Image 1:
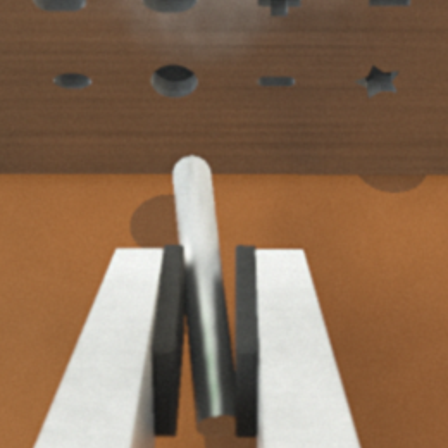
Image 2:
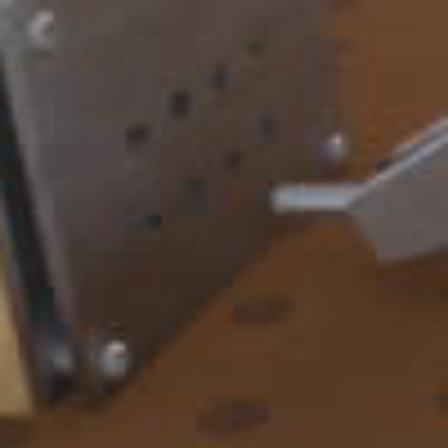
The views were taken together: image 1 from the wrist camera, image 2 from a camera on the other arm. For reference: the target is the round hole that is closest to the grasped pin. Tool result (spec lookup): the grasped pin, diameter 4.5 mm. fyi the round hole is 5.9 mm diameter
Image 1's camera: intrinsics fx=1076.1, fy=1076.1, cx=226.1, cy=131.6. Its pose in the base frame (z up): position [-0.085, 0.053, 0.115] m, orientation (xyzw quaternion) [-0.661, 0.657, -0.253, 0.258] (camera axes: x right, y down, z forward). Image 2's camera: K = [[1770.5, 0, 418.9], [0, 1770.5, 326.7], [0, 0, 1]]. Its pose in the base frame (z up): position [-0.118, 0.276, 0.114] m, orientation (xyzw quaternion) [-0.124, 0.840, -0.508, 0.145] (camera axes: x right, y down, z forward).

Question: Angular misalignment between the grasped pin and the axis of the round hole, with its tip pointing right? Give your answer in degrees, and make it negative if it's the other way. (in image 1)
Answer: -6.4

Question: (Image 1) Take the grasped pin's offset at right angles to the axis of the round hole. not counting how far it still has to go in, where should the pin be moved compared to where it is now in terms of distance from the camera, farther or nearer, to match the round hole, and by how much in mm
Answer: nearer, 2.1 mm

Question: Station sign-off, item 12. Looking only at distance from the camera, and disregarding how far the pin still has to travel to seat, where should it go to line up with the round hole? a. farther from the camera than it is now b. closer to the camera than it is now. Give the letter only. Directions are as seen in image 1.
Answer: b
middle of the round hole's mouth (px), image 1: [174, 81]
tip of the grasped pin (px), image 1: [190, 161]
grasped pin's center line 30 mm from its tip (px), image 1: [214, 383]
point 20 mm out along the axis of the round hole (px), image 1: [166, 205]
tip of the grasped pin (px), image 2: [273, 202]
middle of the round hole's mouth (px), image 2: [196, 191]
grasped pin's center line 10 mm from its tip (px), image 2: [336, 201]
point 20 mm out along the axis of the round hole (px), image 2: [317, 196]
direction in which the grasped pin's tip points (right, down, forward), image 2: [-0.96, -0.02, 0.27]
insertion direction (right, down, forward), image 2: [-0.93, -0.06, 0.37]
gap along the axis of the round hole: 11.4 mm
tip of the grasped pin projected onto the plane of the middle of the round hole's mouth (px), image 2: [205, 199]
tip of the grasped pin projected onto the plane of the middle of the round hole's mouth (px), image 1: [193, 94]

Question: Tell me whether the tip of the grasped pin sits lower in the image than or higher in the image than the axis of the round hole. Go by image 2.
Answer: lower

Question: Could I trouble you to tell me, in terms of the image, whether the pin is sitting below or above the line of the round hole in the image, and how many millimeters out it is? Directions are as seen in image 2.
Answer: Below, 1.1 mm

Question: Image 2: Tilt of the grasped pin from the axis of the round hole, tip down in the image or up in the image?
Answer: down

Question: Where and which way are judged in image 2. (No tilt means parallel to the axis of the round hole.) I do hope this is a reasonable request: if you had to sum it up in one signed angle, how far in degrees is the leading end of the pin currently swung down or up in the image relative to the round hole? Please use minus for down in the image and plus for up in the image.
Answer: -2.3°
